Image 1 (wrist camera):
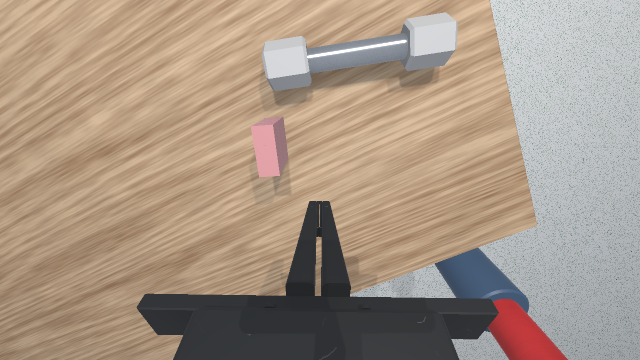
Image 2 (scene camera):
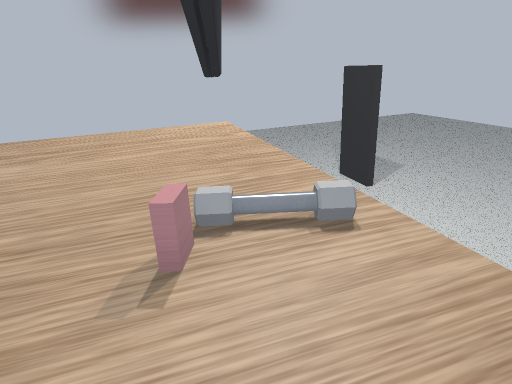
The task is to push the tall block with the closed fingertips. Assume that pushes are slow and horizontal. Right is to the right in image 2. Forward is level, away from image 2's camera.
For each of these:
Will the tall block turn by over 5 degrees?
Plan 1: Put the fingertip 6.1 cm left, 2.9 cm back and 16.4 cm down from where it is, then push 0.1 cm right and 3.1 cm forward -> Yes.
